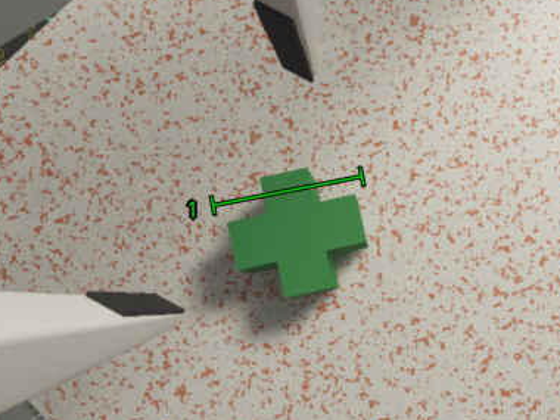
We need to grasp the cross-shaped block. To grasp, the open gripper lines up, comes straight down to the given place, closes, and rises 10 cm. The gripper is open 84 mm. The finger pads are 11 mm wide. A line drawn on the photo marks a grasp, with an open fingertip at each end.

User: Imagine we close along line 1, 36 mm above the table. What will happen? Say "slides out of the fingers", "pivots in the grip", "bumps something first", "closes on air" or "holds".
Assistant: closes on air
